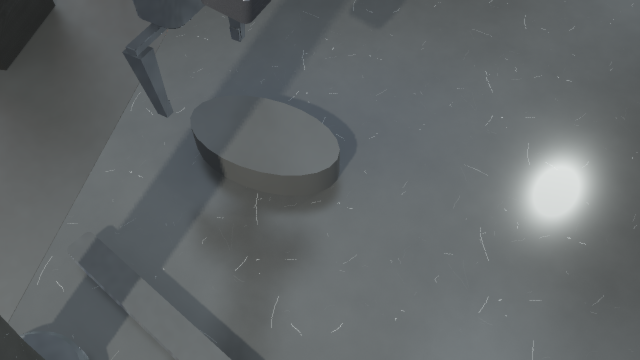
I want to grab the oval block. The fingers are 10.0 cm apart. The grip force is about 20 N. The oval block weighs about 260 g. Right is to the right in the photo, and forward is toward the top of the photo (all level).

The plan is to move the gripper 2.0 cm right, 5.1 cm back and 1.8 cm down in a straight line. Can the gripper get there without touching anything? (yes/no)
yes
